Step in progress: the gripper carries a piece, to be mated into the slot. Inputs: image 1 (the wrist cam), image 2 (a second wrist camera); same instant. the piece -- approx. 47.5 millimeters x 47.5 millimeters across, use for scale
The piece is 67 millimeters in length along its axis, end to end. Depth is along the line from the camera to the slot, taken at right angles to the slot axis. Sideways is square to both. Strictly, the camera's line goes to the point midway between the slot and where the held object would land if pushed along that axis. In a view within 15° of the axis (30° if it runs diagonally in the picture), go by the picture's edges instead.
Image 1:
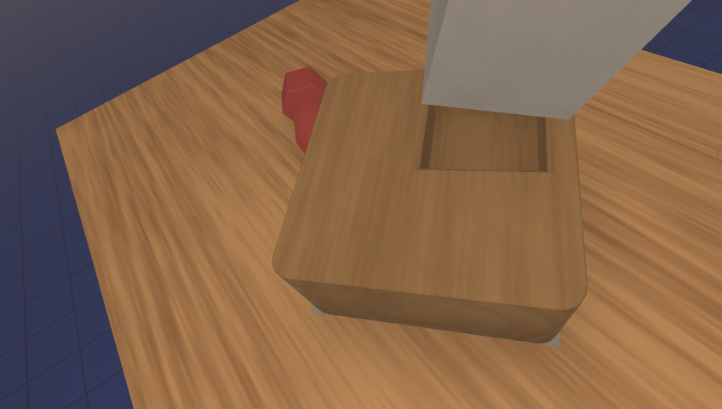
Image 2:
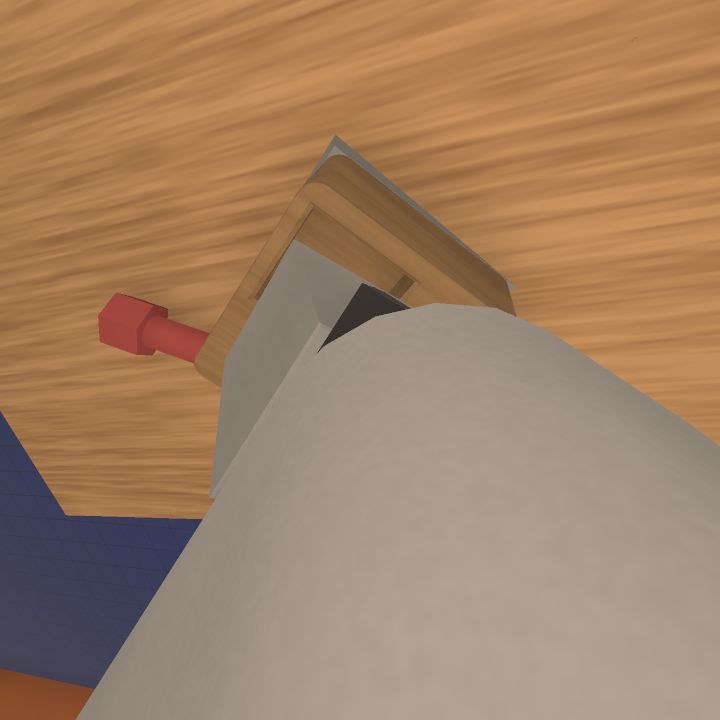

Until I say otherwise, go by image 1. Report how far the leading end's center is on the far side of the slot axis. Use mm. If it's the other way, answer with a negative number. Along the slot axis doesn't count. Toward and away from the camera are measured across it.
-1
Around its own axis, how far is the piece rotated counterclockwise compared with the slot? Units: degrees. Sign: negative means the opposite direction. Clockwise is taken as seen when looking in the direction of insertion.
2.0
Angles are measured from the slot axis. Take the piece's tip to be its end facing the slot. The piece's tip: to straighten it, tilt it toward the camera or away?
Toward, by 12.5°.
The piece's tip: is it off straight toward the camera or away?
Away, by 12.5°.
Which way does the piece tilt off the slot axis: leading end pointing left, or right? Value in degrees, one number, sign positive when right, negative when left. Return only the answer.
-15.3
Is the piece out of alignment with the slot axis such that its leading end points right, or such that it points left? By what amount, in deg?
15.3 degrees left
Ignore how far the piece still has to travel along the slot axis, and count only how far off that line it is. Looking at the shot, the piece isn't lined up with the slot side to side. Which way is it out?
Right
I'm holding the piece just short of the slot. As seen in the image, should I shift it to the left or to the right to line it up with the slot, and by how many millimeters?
To the left, 4 mm
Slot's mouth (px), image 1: (483, 119)
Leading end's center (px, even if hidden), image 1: (496, 50)
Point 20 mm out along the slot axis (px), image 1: (484, 83)
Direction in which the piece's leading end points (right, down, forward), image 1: [0.01, 0.27, 0.96]
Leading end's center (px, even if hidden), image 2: (320, 332)
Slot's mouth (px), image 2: (330, 292)
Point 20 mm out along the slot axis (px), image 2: (320, 315)
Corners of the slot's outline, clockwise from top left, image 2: (312, 208), (414, 283), (346, 361), (252, 300)
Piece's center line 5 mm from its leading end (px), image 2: (321, 338)
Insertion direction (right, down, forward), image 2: [0.14, -0.54, 0.83]
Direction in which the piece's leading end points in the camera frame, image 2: [-0.19, -0.46, 0.87]
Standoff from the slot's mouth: 36 mm
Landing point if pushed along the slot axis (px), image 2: (337, 287)
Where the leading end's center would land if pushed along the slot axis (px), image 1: (492, 121)
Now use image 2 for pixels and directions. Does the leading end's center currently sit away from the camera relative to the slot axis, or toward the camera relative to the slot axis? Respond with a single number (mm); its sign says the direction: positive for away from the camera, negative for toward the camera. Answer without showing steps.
-3
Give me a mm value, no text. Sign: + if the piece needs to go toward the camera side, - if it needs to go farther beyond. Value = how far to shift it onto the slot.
-3
